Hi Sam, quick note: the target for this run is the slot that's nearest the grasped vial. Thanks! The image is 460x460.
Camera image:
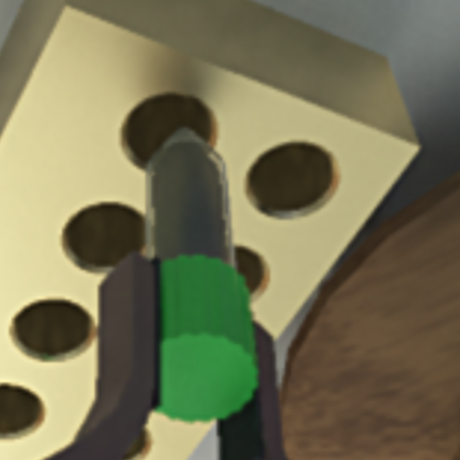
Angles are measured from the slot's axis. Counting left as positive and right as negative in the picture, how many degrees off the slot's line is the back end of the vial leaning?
3°

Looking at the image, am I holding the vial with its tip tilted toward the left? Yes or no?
No

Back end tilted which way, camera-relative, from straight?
Toward the camera.

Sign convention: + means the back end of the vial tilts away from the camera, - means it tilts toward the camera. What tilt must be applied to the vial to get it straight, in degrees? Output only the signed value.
+3

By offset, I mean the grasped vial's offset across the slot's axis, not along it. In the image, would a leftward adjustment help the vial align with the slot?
Yes
